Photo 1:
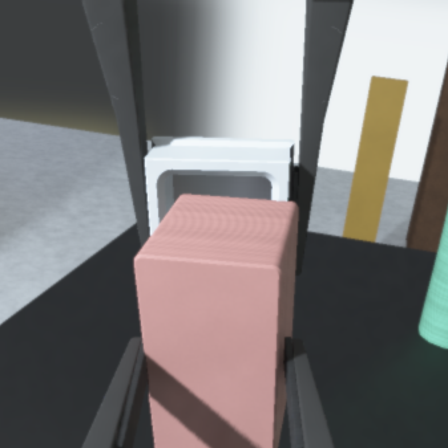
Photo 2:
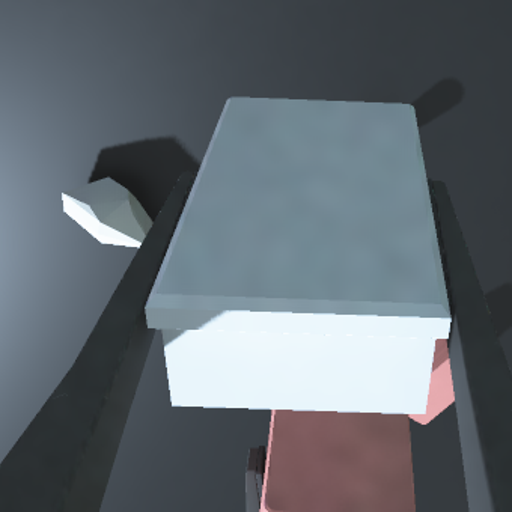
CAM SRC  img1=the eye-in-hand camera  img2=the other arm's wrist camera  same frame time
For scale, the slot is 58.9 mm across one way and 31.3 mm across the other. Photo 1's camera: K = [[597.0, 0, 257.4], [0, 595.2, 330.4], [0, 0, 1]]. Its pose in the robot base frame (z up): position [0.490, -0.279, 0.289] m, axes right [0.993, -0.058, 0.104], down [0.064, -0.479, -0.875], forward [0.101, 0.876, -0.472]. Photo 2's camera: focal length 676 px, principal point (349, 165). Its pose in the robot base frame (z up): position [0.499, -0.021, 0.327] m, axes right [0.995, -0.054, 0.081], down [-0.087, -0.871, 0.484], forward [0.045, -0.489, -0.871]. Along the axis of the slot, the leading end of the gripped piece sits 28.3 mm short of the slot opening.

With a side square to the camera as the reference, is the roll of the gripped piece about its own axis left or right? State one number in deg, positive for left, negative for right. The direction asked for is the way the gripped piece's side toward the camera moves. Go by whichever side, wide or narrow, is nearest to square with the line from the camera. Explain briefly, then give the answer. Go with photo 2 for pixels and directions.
Across its leading end, its midline runs from (280, 384) to (406, 398)
Square to the camera, that would run from (282, 374) to (405, 407)
So it's rolled about 10° right
Answer: -10

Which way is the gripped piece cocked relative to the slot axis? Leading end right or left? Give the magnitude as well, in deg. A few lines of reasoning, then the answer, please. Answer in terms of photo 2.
Leading end at (343, 391)
30 mm back along its center line: (325, 467)
If it were straight, that would be at (339, 477)
The difference has a component of 14.4 px left
At about 4.09 px/mm, that's 14.4 / 4.09 = 3.5 mm
Its rear end leans asin(3.5 / 30) = 7° that way, so its leading end points right
Answer: Right, 7°

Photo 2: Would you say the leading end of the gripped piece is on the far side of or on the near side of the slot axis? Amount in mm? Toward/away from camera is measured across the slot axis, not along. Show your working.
Photo 2: leading end at (343, 391), slot at (310, 276)
Photo 1: leading end at (238, 299), slot at (219, 272)
Let g be the gap along the axis, d the offset away from photo 2's camera, and s the offset to the right in photo 2
s ≈ 7.7 mm
In photo 2 it looks 25.1 mm out along the axis: 0.77 g - 0.63 d + 0.02 s = 25.1
In photo 1 it looks 5.9 mm out along the axis: 0.41 g + 0.89 d - 0.19 s = 5.9
Solving: g = 28.4 mm, d = -4.8 mm
Answer: Near side, 4.8 mm

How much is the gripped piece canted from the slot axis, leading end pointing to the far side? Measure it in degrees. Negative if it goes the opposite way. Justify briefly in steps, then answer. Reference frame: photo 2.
Leading end at (343, 391)
30 mm back along its center line: (325, 467)
If it were straight, that would be at (339, 477)
The difference has a component of 8.4 px to the far side
At about 3.65 px/mm, that's 8.4 / 3.65 = 2.3 mm
Its rear end leans asin(2.3 / 30) = 4° that way, so its leading end points to the near side
Answer: -4

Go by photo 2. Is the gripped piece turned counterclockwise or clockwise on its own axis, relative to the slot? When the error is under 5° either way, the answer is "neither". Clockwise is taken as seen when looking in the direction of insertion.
neither

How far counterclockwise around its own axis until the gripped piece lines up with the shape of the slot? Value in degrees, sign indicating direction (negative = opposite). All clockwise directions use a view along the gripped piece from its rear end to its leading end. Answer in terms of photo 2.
0

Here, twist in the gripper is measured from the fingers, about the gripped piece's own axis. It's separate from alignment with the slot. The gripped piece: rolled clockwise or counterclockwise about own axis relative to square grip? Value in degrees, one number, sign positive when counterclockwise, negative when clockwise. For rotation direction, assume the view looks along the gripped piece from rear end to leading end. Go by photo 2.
1
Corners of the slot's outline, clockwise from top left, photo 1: (162, 176), (272, 178), (267, 354), (173, 352)
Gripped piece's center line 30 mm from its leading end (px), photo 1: (214, 367)
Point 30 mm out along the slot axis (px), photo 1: (208, 317)
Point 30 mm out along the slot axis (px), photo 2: (309, 378)
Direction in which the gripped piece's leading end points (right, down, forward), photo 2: [0.16, -0.81, -0.56]
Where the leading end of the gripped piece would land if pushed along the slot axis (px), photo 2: (348, 292)
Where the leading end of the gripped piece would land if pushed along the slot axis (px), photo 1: (244, 258)

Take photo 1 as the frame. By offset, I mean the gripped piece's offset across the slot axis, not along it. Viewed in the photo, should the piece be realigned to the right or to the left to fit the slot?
Left
